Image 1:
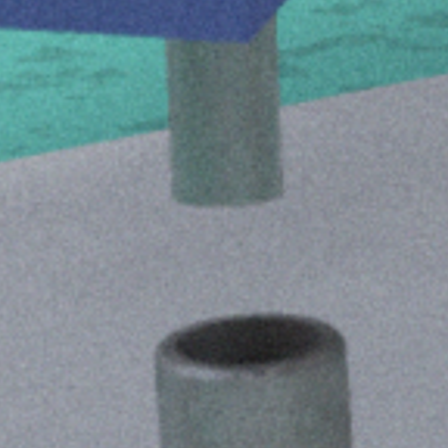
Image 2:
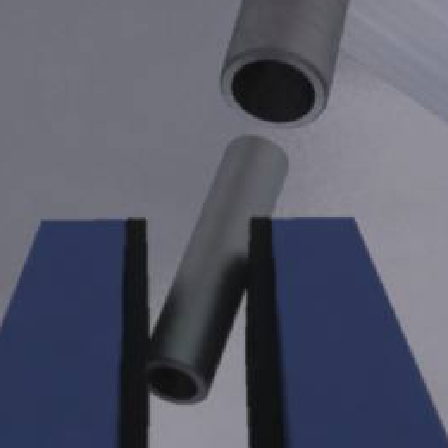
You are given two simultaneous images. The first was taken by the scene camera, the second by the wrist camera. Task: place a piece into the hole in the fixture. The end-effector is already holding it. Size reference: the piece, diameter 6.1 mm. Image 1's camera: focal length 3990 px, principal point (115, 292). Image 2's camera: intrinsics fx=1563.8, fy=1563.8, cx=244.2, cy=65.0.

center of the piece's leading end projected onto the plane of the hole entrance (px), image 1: (237, 340)
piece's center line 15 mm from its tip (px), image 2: (211, 281)
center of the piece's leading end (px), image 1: (227, 195)
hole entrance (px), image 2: (273, 91)
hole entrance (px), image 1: (249, 341)
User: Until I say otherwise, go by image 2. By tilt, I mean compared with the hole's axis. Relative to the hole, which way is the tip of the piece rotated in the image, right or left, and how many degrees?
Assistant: Right, 5 degrees
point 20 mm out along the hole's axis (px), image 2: (233, 247)
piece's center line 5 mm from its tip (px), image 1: (223, 106)
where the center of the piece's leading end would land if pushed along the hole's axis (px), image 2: (273, 97)
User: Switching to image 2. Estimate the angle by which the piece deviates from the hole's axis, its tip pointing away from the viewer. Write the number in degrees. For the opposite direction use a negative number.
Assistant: -1
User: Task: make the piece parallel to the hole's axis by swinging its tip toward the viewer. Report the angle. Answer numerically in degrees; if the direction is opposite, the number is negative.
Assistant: -1
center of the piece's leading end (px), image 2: (257, 158)
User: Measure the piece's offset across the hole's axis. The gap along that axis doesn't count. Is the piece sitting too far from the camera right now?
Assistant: Yes
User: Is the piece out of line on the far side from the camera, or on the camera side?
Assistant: On the far side from the camera, 0.7 mm.
